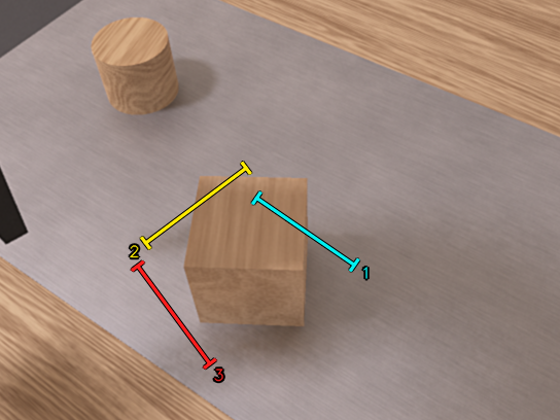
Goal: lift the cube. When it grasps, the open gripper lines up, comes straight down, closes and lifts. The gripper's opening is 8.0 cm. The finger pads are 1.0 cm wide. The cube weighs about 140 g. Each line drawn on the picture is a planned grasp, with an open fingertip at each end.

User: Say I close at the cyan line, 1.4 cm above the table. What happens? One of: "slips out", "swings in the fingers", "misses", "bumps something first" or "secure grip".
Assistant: slips out
